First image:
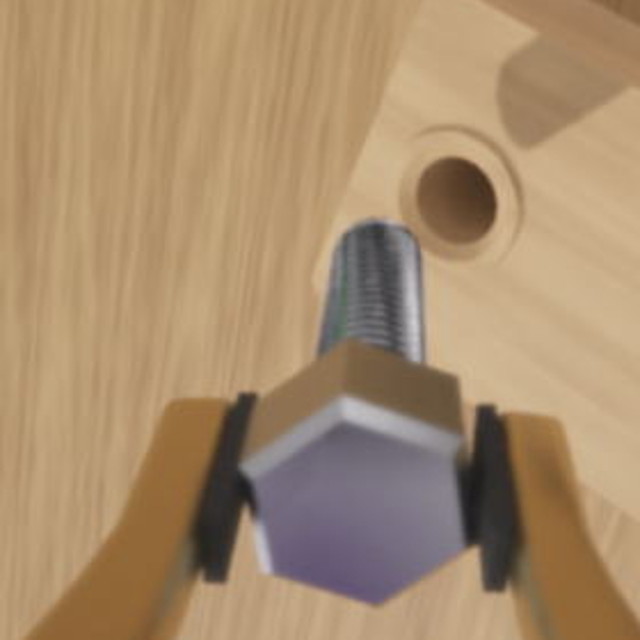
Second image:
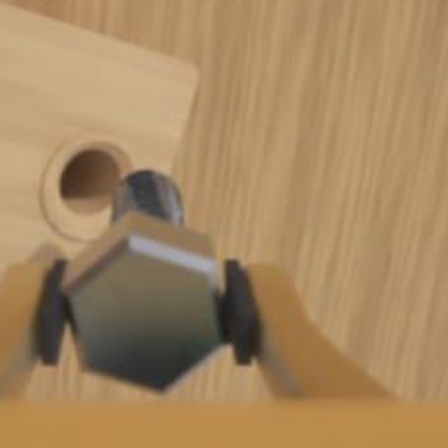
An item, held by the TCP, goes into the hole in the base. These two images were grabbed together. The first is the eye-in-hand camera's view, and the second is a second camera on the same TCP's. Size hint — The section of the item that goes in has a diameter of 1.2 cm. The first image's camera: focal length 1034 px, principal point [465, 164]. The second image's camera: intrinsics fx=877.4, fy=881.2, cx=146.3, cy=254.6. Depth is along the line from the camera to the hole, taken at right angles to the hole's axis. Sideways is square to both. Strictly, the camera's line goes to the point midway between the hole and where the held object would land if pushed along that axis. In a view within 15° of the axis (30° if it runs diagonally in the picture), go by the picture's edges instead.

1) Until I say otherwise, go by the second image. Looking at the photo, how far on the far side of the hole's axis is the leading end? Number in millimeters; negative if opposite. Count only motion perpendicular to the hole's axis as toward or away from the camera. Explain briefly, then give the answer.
The second image: leading end at [146, 200], hole at [95, 185]
The first image: leading end at [377, 258], hole at [449, 204]
Let g be the gap along the axis, d the offset away from the second image's camera, and s the offset downward in the second image
s ≈ -2.3 mm
In the second image it looks 9.0 mm out along the axis: 0.52 g + 0.85 d + 0.01 s = 9.0
In the first image it looks 1.8 mm across the axis (down is positive): -0.95 d - 0.31 s = 1.8
Solving: g = 19.2 mm, d = -1.1 mm
Answer: -1.1
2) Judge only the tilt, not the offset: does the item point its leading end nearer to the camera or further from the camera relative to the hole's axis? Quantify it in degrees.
27 degrees further
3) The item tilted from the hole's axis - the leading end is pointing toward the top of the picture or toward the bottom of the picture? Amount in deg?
14 degrees up
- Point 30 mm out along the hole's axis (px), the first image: [334, 264]
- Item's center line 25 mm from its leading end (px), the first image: [371, 353]
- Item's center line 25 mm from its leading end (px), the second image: [146, 247]
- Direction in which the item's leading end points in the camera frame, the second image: [0.00, -0.33, 0.94]
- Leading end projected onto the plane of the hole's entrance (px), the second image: [96, 172]
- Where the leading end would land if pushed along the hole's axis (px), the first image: [446, 220]
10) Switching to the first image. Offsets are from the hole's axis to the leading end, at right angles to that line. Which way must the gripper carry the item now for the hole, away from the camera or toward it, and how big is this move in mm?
Toward the camera, 1.9 mm.
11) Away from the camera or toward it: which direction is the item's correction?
Toward the camera.
